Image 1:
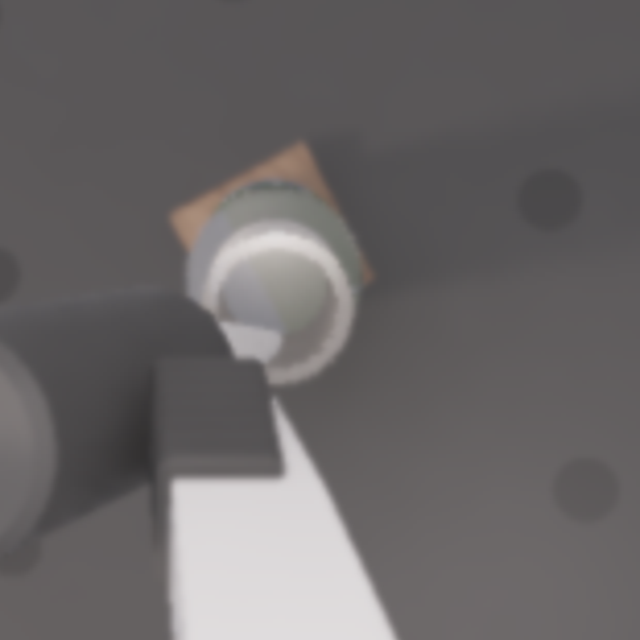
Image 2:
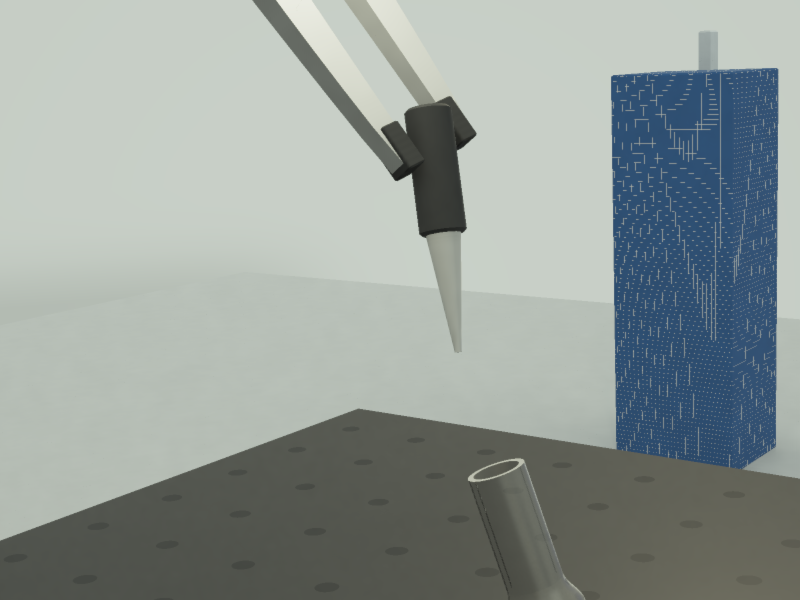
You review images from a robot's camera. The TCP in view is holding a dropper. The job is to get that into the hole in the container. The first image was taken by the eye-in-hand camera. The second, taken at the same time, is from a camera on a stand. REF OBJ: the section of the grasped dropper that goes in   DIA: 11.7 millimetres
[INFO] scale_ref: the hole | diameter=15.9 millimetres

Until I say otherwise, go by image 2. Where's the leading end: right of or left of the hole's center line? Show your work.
Leading end at x=458, y=352, hole at x=496, y=470
Gap along the axis ≈ 41.2 mm
Pushed straight in, it lands at x=498, y=468
Its miss has a component of 3.0 px right
Scale that way ≈ 3.02 px/mm
Offset = 3.0 / 3.02 = 1.0 mm
Answer: Right
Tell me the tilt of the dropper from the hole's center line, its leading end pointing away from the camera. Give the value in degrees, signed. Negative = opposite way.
-10
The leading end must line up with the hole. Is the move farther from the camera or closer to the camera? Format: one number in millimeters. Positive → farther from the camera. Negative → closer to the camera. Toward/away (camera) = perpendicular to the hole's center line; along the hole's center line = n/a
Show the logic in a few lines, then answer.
Leading end at x=458, y=352, hole at x=496, y=470
Gap along the axis ≈ 41.2 mm
Pushed straight in, it lands at x=498, y=468
Its miss has a component of 0.2 px farther from the camera
Scale that way ≈ 0.69 px/mm
Offset = 0.2 / 0.69 = 0.3 mm
Answer: -0.3
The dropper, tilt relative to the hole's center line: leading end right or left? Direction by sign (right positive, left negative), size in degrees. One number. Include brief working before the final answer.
Leading end at x=458, y=352
50 mm back along its center line: x=439, y=202
If it were straight, that would be at x=408, y=208
The difference has a component of 31.4 px right
At about 3.05 px/mm, that's 31.4 / 3.05 = 10.3 mm
Its rear end leans asin(10.3 / 50) = 12° that way, so its leading end points left
Answer: -12
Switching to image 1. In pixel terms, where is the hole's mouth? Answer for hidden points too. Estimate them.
x=276, y=309
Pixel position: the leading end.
x=271, y=341
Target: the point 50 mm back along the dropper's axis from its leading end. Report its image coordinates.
x=108, y=392
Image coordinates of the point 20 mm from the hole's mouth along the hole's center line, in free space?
x=278, y=325
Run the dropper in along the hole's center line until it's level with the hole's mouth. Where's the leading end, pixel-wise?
x=269, y=305
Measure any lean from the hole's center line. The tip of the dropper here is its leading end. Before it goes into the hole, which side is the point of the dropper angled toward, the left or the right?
It's angled toward the right.
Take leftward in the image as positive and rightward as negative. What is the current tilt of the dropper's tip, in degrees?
-15°
